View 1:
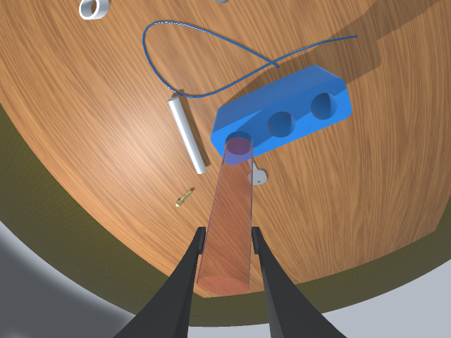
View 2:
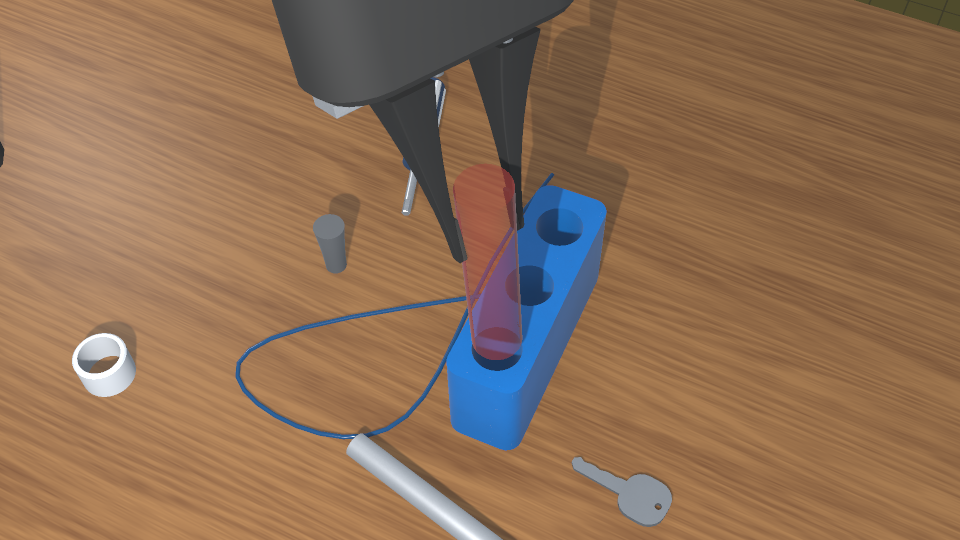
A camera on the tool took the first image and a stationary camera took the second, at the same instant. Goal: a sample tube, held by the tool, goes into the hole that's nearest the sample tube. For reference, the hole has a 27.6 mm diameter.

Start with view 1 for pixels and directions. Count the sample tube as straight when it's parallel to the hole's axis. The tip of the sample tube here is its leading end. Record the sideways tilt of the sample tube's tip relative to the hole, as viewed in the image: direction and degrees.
Right, 3°
